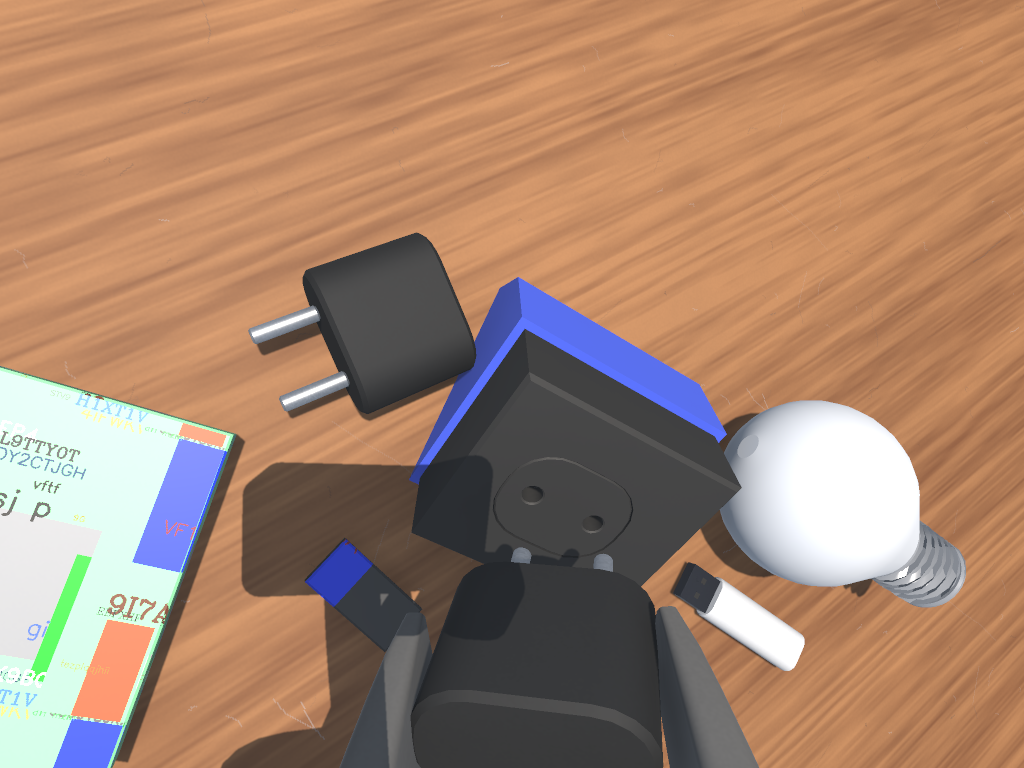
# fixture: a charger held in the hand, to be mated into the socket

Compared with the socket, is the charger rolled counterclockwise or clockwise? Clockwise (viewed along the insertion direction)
Counterclockwise
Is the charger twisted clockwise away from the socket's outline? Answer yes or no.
No
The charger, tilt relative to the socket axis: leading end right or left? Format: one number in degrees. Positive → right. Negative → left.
10
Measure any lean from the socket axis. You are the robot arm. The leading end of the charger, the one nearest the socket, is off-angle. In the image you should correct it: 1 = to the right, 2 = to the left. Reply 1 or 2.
2
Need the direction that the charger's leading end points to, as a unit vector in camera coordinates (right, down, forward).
[0.17, -0.39, 0.91]
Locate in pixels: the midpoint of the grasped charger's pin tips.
(562, 556)
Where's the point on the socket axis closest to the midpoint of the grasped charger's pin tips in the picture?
(570, 560)
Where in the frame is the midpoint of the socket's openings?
(563, 510)
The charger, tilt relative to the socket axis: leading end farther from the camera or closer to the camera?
Farther
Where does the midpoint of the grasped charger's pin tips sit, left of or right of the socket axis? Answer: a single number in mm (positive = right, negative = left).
-2
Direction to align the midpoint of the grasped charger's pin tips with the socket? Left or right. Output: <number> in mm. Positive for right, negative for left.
2
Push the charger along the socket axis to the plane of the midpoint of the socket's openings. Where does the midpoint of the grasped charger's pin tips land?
(556, 507)
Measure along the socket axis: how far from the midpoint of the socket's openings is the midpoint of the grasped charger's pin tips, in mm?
17 mm
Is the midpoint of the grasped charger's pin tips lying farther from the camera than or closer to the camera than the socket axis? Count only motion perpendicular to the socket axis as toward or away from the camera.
Closer
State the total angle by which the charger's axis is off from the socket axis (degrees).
13°
